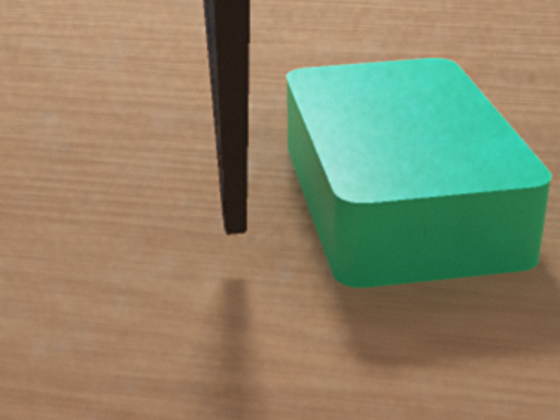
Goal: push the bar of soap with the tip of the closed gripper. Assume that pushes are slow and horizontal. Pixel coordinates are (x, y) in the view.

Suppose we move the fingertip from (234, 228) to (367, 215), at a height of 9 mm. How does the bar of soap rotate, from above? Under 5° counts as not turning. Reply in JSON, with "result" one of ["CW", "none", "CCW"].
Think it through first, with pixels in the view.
In the view, it goes mostly right.
The center of mass is at (401, 158). Projected to the push's height, it's at (401, 167).
The push's line passes below the center of mass.
Pushing right, below the center of mass, turns it counterclockwise.
Answer: {"result": "CCW"}
